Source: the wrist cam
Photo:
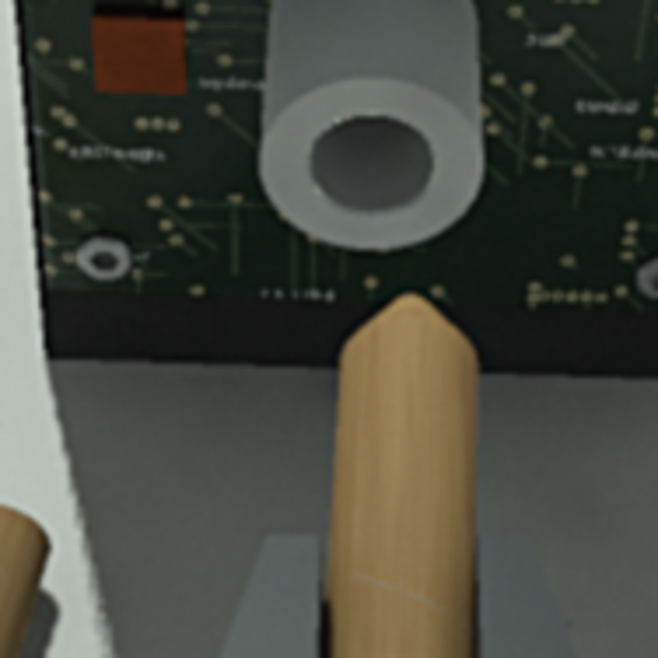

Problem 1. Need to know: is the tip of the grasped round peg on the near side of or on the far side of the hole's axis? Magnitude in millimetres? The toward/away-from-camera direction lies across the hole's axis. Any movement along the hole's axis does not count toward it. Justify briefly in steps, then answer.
Tip at [411, 308], hole at [371, 166]
Gap along the axis ≈ 18.3 mm
Pushed straight in, it lands at [409, 137]
Its miss has a component of 29.2 px to the near side
Scale that way ≈ 10.39 px/mm
Offset = 29.2 / 10.39 = 2.8 mm
So: near side, 2.8 mm

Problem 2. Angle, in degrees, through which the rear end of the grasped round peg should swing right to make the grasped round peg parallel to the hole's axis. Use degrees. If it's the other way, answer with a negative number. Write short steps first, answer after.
Tip at [411, 308]
20 mm back along its center line: [403, 533]
If it were straight, that would be at [412, 532]
The difference has a component of 9.8 px left
At about 16.16 px/mm, that's 9.8 / 16.16 = 0.6 mm
Its rear end leans asin(0.6 / 20) = 2° that way, so its tip points right
So: 2

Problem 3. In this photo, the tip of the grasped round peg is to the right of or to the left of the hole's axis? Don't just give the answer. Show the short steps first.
Tip at [411, 308], hole at [371, 166]
Gap along the axis ≈ 18.3 mm
Pushed straight in, it lands at [409, 137]
Its miss has a component of 38.1 px right
Scale that way ≈ 13.49 px/mm
Offset = 38.1 / 13.49 = 2.8 mm
So: right
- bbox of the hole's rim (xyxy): [309, 117, 433, 213]
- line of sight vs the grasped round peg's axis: 44 degrees
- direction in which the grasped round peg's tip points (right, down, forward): [0.03, -0.71, 0.70]
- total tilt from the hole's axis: 2 degrees
